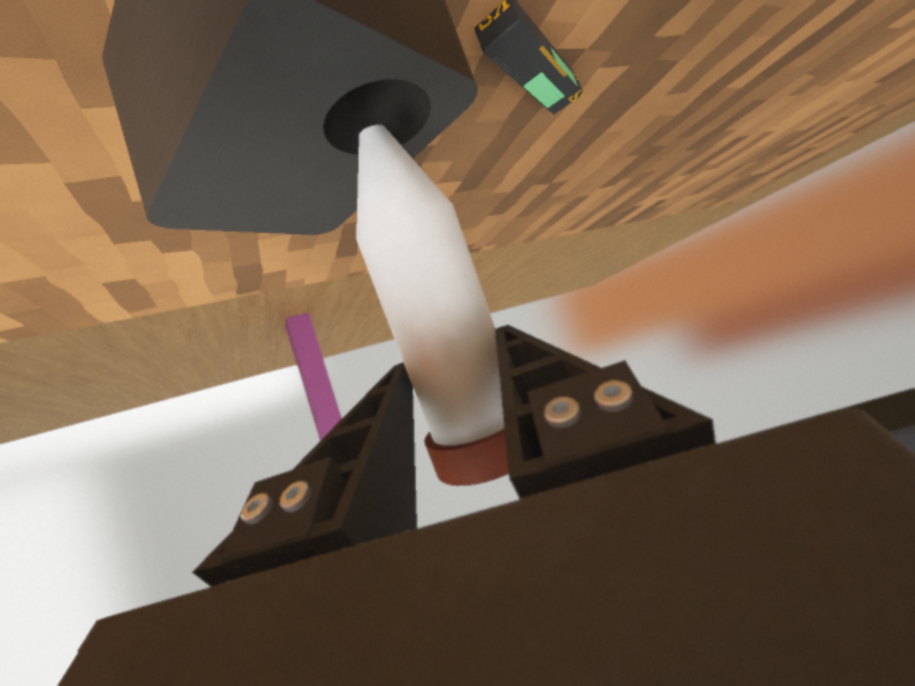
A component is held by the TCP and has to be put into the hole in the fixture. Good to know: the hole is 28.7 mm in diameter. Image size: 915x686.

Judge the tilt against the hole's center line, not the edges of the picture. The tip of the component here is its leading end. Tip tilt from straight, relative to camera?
13.7° toward the camera.
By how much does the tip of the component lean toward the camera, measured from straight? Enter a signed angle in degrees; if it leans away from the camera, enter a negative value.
13.7°
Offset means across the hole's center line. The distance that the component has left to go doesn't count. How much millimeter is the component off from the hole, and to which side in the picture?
2.5 mm to the left
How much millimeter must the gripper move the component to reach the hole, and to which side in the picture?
2.5 mm to the right
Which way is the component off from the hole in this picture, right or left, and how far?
Left, 2.5 mm
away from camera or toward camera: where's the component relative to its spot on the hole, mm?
away from camera, 1.7 mm
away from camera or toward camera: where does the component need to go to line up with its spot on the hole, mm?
toward camera, 1.7 mm
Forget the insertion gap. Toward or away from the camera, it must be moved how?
Toward the camera
